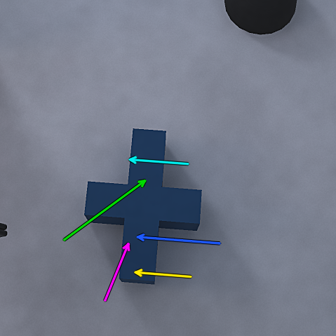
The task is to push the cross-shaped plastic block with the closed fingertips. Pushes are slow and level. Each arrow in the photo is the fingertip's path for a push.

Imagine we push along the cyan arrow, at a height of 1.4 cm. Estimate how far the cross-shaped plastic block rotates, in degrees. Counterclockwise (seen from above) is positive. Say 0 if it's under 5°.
40
